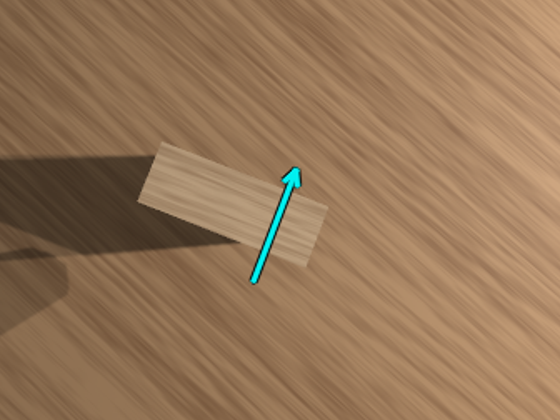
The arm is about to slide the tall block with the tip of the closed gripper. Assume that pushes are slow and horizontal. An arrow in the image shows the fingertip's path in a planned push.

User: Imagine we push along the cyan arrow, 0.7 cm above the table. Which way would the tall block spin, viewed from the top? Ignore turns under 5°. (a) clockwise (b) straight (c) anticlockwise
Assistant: c
